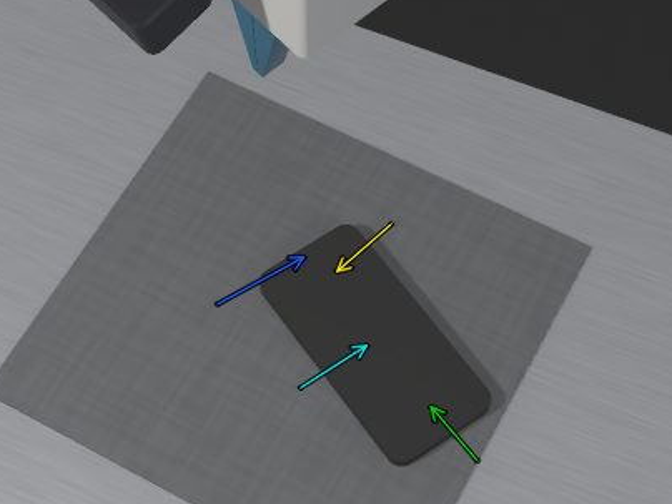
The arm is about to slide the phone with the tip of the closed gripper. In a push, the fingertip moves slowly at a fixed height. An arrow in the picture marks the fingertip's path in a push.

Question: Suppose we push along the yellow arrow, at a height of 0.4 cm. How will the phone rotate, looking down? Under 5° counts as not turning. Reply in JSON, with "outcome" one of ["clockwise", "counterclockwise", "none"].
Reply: {"outcome": "counterclockwise"}
